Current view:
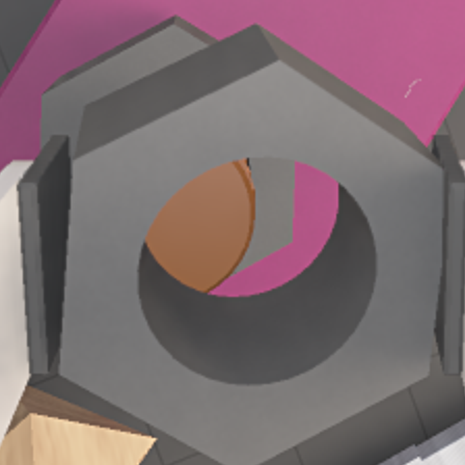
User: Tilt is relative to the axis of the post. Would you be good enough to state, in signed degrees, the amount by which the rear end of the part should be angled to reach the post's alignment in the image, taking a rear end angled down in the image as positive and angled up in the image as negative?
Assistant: -6°
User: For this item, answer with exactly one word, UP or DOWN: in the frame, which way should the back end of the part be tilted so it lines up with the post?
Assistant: UP
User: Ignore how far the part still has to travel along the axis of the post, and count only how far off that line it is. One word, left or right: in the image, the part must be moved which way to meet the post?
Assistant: left
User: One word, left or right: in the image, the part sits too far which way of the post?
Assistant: right
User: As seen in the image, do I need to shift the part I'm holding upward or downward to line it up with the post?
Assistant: downward
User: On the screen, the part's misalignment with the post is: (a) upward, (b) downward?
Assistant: (a) upward
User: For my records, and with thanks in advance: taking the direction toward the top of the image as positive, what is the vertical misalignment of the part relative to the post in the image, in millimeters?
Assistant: +3.0 mm
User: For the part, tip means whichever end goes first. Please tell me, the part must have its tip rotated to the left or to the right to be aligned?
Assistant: To the right.
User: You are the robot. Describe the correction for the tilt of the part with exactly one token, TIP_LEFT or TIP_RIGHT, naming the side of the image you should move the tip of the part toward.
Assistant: TIP_RIGHT
